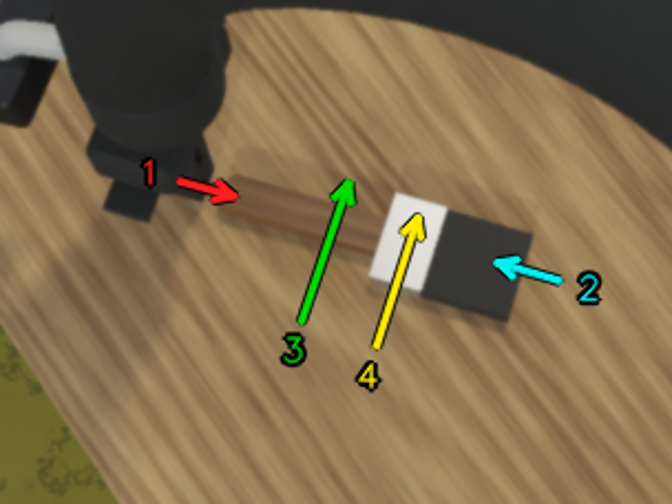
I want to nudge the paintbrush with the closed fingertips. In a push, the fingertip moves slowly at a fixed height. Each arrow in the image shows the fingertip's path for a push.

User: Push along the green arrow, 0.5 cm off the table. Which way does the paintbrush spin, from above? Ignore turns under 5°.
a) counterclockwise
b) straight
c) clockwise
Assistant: c
